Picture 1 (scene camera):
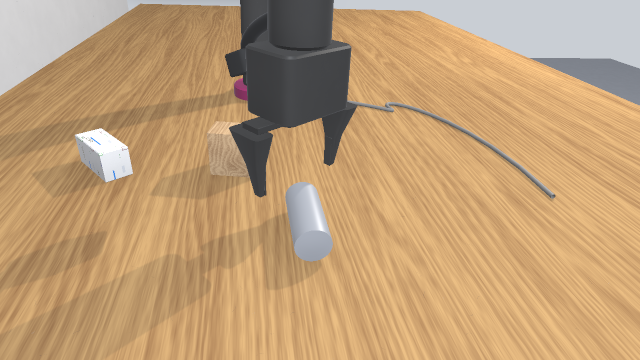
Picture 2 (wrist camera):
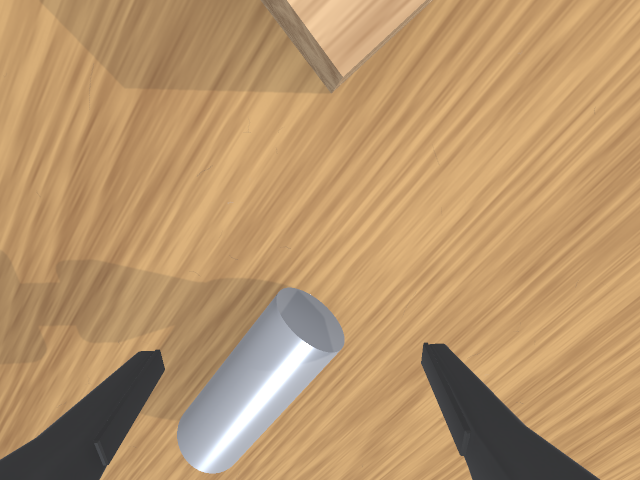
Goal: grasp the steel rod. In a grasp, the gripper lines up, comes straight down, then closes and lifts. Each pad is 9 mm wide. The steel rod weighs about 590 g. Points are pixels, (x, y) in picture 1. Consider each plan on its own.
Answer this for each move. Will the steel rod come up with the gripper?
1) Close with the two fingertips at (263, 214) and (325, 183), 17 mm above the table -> No.
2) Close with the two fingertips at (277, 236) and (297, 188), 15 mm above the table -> No.
